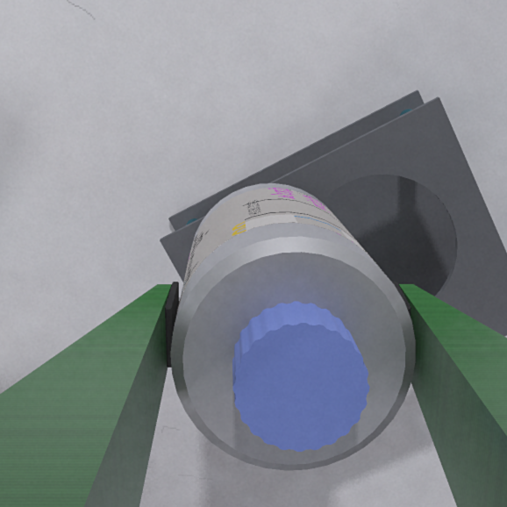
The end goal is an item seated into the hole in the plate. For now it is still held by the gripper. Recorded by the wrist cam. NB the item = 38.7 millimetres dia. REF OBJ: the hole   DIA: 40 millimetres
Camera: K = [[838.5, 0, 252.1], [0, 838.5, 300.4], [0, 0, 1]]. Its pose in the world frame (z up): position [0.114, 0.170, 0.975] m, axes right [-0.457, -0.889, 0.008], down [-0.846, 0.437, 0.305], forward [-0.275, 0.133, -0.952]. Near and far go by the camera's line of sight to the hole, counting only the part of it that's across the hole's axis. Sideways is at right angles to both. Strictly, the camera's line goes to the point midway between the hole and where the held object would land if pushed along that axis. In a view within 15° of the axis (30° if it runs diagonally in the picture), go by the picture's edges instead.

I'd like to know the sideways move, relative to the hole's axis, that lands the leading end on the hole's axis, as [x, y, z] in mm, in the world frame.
[-13.0, -25.3, 0.0]
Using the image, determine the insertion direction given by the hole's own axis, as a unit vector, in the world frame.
[0.00, 0.00, -1.00]
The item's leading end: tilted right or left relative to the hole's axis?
Left
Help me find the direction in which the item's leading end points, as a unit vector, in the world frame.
[-0.05, 0.05, -1.00]
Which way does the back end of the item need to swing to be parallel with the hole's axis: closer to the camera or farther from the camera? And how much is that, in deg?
3° farther
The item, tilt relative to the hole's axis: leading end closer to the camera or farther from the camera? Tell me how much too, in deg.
3° farther
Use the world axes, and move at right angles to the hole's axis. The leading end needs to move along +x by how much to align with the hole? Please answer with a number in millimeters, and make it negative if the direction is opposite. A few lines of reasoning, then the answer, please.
Move right ≈ 26.6 mm, along [-0.12, -0.99, 0.00]
Move farther from the camera ≈ 9.9 mm, along [-0.99, 0.12, 0.00]
x: 26.6 × -0.12 + 9.9 × -0.99 = -13.0 mm
Answer: -13.0
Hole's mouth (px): [379, 252]
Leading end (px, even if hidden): [269, 261]
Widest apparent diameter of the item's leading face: 141 px
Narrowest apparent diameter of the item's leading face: 137 px
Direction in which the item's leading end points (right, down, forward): [-0.03, -0.24, 0.97]
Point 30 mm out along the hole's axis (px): [399, 286]
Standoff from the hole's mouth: 8.7 mm
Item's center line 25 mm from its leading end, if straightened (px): [272, 291]
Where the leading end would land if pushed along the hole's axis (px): [268, 252]
